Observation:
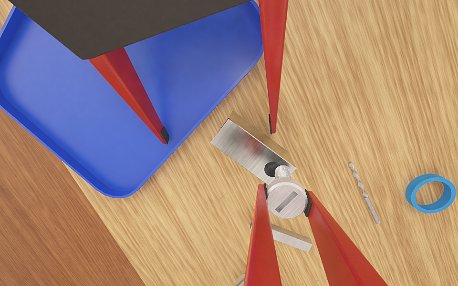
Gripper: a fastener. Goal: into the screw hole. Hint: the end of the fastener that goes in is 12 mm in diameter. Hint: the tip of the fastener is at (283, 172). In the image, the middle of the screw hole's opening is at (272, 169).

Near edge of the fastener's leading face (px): (281, 165)
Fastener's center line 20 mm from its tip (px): (284, 184)
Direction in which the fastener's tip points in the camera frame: [0.20, -0.27, 0.94]
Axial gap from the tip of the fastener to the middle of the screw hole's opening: 3.8 mm
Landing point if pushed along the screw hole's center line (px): (282, 170)

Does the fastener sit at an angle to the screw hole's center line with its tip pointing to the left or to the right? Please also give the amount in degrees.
4 deg right

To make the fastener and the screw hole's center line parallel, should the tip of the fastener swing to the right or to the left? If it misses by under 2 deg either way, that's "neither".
Left

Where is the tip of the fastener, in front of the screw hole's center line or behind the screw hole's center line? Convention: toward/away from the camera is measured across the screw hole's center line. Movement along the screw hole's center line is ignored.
Behind

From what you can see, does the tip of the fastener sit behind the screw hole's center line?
Yes

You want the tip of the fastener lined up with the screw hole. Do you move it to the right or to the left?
Left

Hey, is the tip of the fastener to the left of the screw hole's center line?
No

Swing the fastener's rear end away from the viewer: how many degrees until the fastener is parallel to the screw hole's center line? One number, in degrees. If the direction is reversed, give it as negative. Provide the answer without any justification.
+2
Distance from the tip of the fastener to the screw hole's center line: 7.2 mm
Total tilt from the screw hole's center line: 5 deg
